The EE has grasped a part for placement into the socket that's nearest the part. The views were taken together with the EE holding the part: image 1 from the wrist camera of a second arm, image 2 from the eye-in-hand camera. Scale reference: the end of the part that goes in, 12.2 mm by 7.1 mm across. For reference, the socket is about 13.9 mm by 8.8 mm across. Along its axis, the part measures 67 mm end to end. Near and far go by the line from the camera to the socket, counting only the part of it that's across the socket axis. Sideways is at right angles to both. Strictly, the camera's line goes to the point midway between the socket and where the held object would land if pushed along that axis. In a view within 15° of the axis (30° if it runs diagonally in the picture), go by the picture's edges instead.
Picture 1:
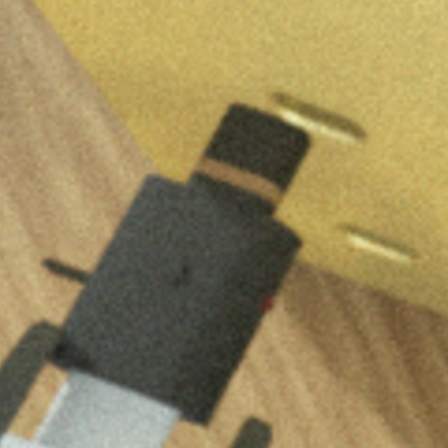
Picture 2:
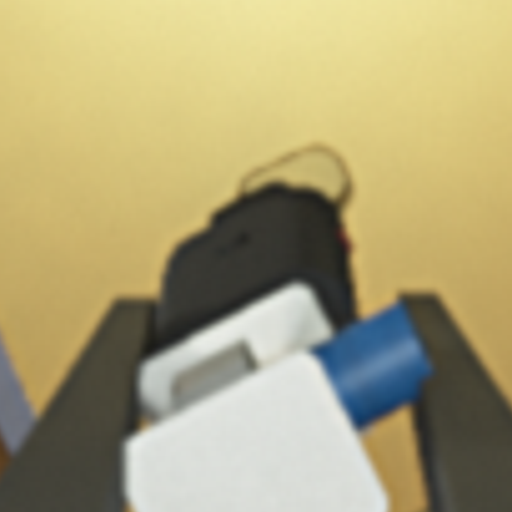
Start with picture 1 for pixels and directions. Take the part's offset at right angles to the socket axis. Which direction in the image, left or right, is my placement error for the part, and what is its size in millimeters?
Left, 5.2 mm
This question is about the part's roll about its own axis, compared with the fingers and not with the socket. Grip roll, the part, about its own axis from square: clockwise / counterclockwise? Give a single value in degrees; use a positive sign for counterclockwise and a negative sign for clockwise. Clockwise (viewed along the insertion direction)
27
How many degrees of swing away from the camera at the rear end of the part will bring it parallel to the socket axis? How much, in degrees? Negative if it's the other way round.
-1
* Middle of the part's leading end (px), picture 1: [272, 121]
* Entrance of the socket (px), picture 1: [318, 118]
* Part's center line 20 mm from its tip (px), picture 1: [203, 248]
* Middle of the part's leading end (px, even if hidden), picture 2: [255, 217]
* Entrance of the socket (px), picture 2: [294, 195]
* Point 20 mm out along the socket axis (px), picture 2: [297, 248]
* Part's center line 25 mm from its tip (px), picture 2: [254, 292]
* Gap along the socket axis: 2.8 mm
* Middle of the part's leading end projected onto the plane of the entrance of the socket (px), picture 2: [255, 210]
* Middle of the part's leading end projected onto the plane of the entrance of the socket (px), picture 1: [281, 104]
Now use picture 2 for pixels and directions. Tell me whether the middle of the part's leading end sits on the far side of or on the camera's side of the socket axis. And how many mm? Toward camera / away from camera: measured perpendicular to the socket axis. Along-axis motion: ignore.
1.9 mm to the far side
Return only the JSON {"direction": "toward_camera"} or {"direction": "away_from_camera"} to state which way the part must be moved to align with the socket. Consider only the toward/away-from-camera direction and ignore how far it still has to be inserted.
{"direction": "toward_camera"}
